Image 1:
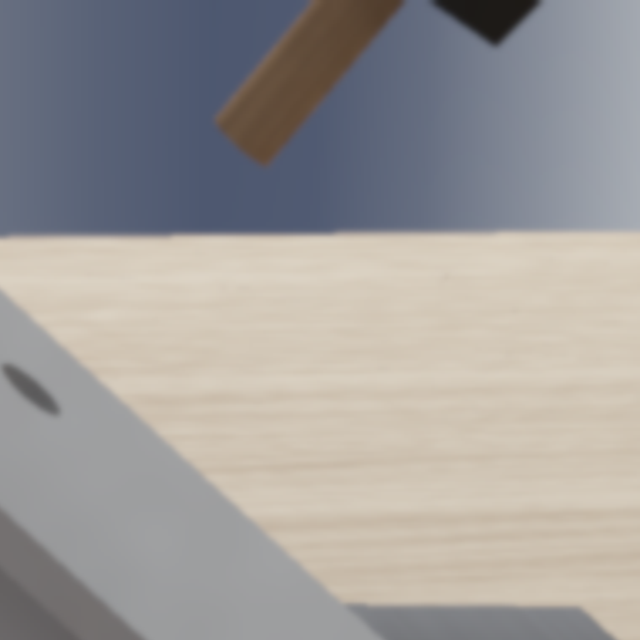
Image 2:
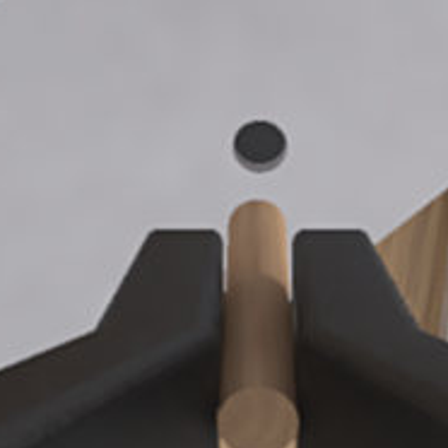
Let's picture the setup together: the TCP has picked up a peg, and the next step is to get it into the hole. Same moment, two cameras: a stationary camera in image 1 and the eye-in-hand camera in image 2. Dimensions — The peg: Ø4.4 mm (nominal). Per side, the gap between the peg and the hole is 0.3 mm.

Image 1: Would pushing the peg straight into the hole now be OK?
Yes. It's lined up and straight, so guide it straight in.
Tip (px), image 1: (241, 142)
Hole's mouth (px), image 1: (31, 389)
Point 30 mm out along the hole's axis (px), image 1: (327, 35)
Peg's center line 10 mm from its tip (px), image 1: (342, 20)
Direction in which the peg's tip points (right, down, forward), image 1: [-0.65, 0.67, 0.35]
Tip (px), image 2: (257, 226)
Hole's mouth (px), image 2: (259, 146)
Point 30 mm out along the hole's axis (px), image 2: (260, 268)
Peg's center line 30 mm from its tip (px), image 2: (257, 408)
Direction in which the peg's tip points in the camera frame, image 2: [0.00, -0.37, 0.93]
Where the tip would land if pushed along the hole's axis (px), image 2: (257, 146)
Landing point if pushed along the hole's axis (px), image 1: (32, 391)
